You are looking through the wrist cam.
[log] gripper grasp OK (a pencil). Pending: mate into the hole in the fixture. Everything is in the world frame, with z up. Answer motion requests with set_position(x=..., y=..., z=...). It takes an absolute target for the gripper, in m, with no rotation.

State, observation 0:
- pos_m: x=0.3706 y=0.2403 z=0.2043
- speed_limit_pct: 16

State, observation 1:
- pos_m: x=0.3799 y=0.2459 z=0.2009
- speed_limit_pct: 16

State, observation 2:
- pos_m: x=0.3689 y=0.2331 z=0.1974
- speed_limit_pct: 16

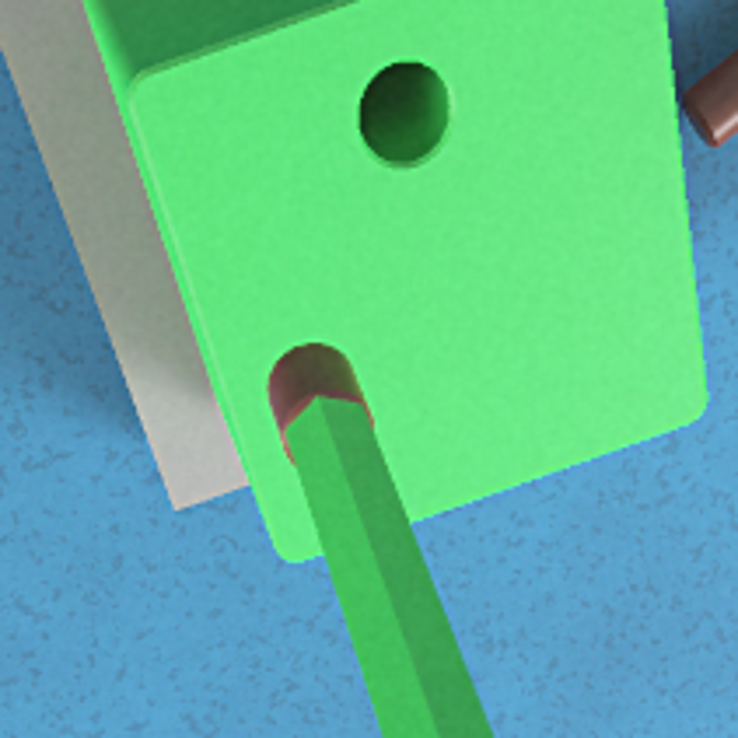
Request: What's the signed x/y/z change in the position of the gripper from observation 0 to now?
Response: x=-0.0017 y=-0.0072 z=-0.0069
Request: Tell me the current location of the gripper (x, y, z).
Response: x=0.3689 y=0.2331 z=0.1974
